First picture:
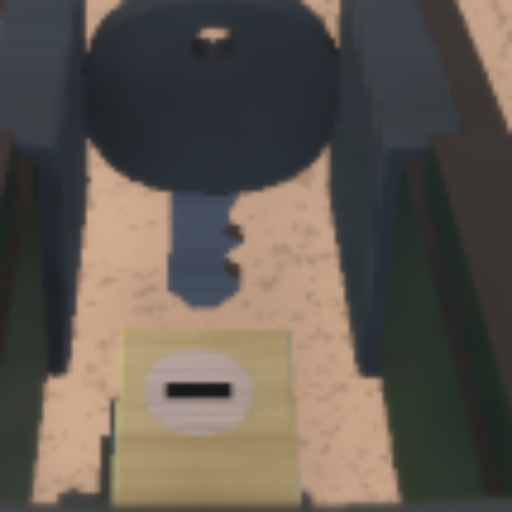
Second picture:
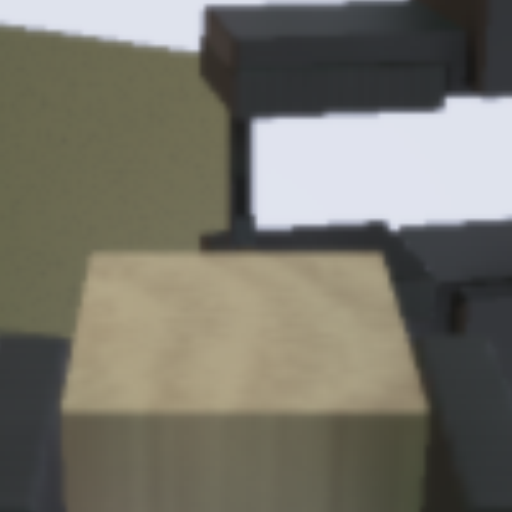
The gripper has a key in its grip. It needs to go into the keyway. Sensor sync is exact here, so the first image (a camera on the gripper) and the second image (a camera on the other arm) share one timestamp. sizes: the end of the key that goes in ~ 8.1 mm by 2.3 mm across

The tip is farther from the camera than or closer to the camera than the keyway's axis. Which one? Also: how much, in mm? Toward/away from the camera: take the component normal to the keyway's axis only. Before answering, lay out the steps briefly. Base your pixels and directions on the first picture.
The first picture: tip at (204, 300), keyway at (198, 391)
The second picture: tip at (245, 254), keyway at (196, 340)
Let g be the gap along the axis, d the offset away from the first picture's camera, and s the offset to the right in the first picture
s ≈ 0.4 mm
In the first picture it looks 10.3 mm out along the axis: 0.59 g + 0.81 d = 10.3
In the second picture it looks 6.0 mm across the axis (right is positive): -1.0 d + 0.04 s = 6.0
Solving: g = 25.7 mm, d = -6.0 mm
=> 6.0 mm closer
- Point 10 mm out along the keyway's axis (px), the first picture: (199, 344)
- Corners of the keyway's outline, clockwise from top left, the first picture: (165, 382), (231, 382), (232, 400), (164, 400)
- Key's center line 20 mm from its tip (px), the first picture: (208, 174)
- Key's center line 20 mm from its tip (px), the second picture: (241, 201)
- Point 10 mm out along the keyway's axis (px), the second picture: (197, 303)
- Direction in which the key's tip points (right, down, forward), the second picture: [0.00, 0.40, -0.91]
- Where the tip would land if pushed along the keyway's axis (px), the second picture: (251, 341)
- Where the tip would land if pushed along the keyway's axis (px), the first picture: (200, 429)
